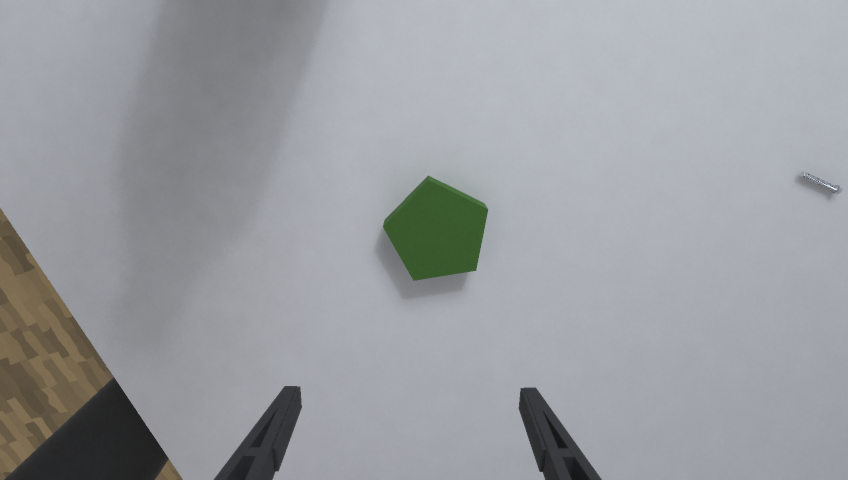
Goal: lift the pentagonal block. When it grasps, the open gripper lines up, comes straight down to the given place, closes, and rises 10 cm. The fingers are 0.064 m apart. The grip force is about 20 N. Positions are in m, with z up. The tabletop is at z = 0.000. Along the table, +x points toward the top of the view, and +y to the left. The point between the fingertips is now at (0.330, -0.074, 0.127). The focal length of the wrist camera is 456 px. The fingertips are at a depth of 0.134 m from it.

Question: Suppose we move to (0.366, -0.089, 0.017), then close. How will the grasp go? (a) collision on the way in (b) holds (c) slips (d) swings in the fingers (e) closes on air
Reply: e

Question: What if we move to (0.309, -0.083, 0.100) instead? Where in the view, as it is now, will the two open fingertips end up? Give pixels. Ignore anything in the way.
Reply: (349, 399) and (525, 400)

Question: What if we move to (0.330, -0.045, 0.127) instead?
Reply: (200, 397) and (420, 399)

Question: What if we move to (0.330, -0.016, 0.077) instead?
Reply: (182, 318) and (345, 319)

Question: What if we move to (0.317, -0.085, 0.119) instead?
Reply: (346, 416) and (545, 417)
